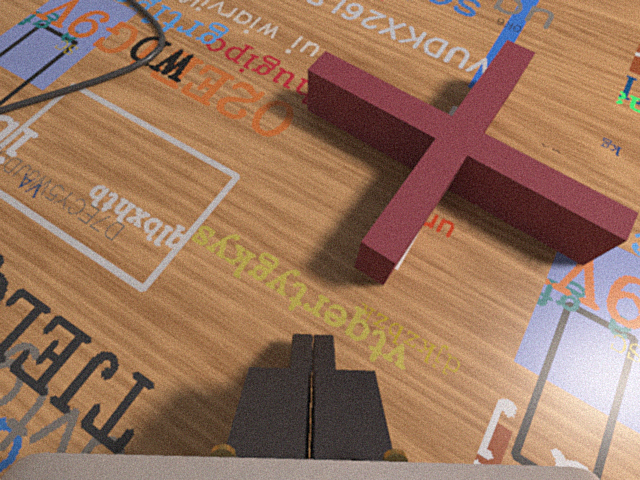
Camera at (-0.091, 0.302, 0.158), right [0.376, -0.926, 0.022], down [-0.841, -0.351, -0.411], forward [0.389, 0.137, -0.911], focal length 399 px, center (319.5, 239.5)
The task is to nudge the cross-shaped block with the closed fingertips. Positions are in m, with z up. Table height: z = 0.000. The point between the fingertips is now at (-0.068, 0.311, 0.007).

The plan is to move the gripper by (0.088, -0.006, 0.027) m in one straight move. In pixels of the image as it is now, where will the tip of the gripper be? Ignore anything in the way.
(412, 128)

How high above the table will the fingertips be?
0.034 m

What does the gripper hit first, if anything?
The cross-shaped block
